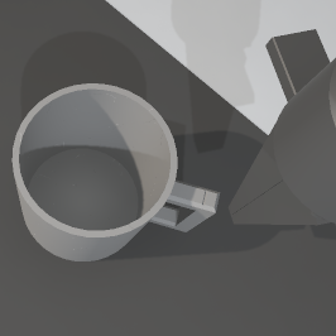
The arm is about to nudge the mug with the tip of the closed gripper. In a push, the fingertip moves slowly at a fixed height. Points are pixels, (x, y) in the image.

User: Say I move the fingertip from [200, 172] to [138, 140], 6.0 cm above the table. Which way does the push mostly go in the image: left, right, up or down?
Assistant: left

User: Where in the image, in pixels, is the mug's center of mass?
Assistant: [95, 189]

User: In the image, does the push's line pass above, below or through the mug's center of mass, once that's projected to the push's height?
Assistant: Above it

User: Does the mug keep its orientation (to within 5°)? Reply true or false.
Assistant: false
